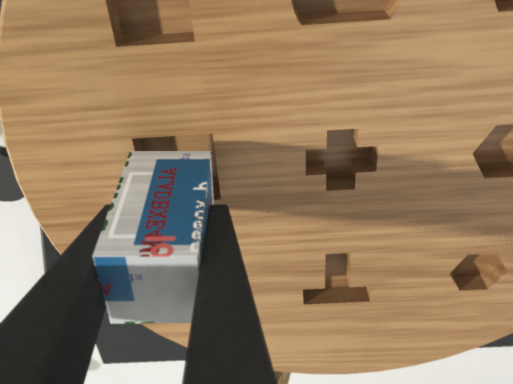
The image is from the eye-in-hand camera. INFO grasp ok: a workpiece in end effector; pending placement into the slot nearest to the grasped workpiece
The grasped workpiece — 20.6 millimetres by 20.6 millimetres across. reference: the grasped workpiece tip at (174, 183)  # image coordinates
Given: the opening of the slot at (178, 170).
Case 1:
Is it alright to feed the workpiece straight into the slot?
Not yet. Turn the workpiece 4 deg counterclockwise, as seen from its rear end. Then slide it straight in.

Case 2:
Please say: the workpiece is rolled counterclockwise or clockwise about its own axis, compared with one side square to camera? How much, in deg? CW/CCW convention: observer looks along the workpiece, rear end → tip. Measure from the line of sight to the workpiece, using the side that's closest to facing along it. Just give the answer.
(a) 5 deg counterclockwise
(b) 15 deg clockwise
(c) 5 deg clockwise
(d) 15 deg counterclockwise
d

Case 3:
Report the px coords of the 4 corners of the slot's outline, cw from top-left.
(131, 138), (212, 133), (221, 199), (146, 203)

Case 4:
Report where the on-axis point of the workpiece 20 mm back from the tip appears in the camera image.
(163, 233)

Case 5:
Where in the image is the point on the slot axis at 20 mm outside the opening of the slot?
(168, 214)

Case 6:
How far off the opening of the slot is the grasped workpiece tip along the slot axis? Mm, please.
6 mm

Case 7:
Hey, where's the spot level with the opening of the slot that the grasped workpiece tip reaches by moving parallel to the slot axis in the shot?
(177, 170)
